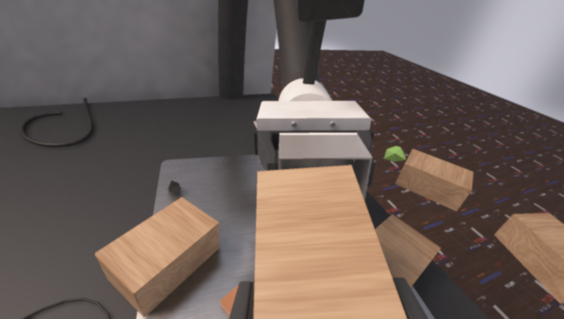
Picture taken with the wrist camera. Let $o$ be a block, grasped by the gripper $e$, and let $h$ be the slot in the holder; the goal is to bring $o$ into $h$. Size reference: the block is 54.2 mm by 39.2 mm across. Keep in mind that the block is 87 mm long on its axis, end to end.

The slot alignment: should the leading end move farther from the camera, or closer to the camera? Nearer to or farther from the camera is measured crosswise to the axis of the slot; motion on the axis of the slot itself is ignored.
Farther

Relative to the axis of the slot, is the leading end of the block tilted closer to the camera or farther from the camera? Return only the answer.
Closer

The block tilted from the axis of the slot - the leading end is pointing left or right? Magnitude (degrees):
Left, 1 degree

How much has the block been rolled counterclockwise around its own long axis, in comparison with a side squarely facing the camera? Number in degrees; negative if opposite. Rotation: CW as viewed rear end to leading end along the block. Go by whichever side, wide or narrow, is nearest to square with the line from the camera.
-6

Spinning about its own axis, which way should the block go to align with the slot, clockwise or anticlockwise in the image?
It should go clockwise.

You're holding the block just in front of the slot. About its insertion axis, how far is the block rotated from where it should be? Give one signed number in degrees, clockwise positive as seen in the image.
-2°
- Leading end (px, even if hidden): (303, 189)
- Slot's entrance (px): (323, 186)
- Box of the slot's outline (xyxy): [280, 159, 370, 210]
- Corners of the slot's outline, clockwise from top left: (280, 159), (370, 159), (361, 210), (281, 210)
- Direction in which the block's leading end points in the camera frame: [-0.05, -0.67, 0.74]
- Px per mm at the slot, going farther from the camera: 1.3
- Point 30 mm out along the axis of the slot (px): (330, 216)
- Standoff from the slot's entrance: 7.4 mm
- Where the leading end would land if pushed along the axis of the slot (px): (303, 183)
